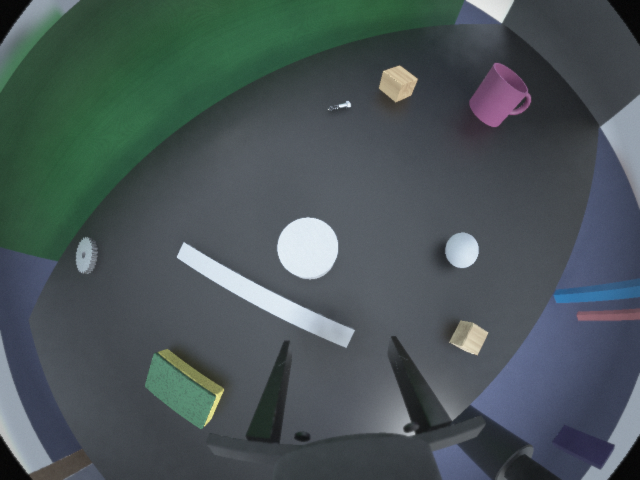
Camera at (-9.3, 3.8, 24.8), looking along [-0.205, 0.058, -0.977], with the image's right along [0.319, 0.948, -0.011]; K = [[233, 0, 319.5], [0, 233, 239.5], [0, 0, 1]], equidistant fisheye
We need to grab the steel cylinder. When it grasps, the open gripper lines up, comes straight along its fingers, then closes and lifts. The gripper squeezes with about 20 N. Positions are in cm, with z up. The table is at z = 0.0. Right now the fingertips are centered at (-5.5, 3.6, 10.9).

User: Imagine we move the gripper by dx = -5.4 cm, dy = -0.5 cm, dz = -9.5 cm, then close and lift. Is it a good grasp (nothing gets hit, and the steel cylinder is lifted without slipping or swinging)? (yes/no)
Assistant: no
